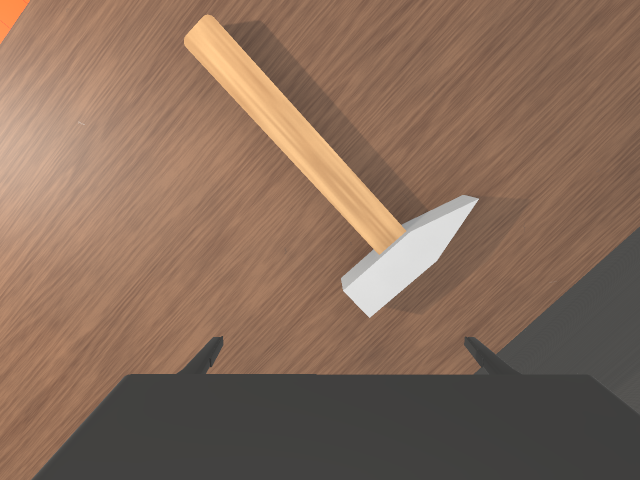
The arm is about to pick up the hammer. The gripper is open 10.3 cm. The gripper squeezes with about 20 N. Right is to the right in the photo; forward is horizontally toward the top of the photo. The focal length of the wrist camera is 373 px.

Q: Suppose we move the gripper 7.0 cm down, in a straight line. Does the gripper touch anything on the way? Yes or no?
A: No
